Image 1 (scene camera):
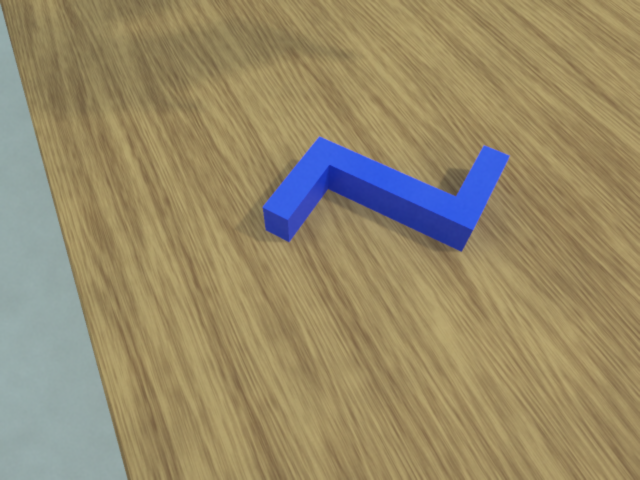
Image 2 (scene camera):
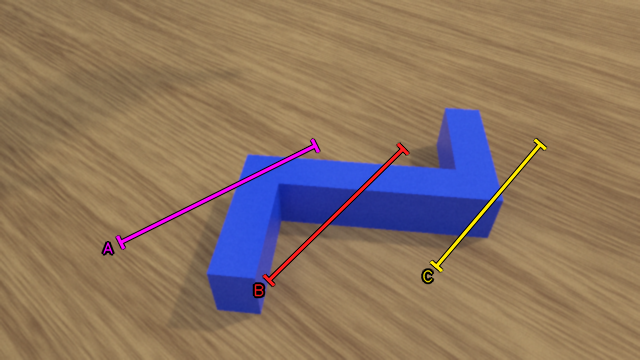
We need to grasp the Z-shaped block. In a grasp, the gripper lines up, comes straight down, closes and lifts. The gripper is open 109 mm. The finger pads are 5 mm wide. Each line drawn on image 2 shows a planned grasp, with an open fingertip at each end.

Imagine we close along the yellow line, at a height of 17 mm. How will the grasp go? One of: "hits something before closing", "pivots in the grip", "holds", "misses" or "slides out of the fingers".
slides out of the fingers
